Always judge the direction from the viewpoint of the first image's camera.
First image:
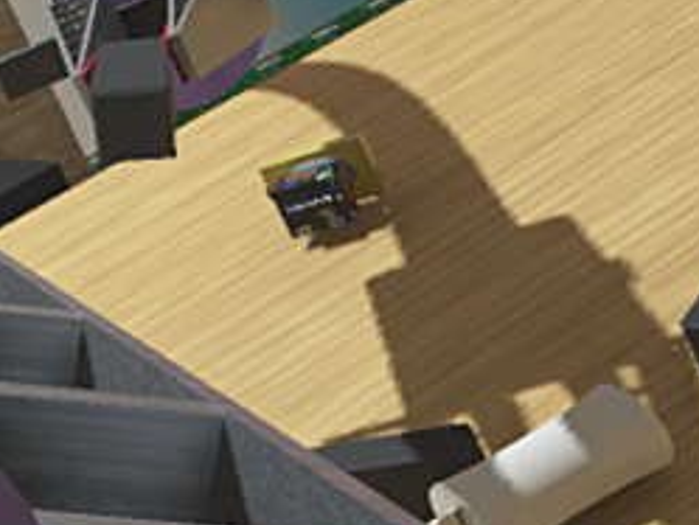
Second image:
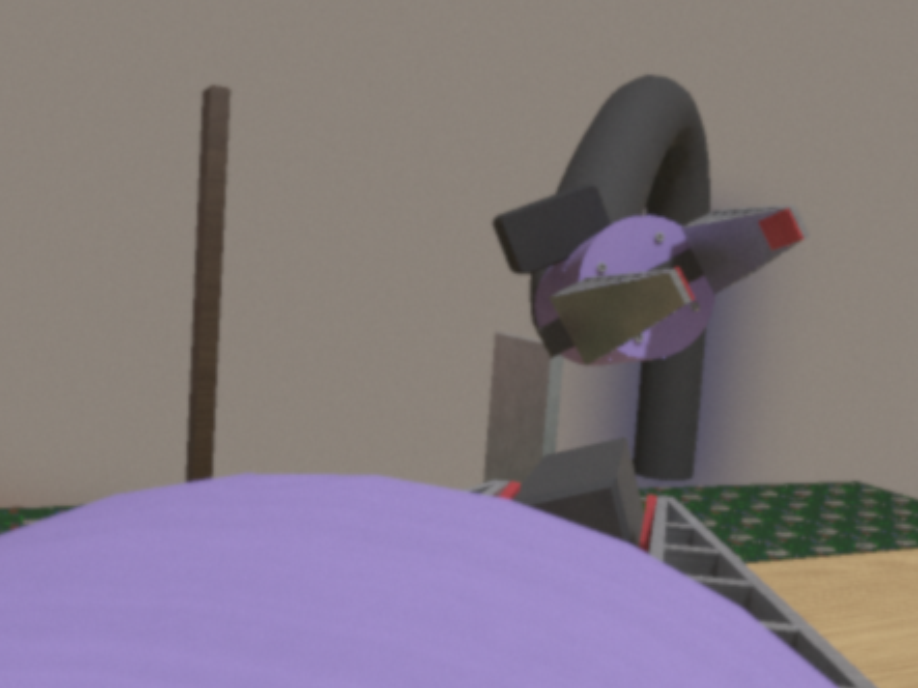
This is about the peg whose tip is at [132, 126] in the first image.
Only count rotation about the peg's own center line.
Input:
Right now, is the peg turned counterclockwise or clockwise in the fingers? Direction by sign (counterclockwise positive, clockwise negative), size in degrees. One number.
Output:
-18

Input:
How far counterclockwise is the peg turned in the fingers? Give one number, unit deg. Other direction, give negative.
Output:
-18

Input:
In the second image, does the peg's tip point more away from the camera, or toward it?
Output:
Away
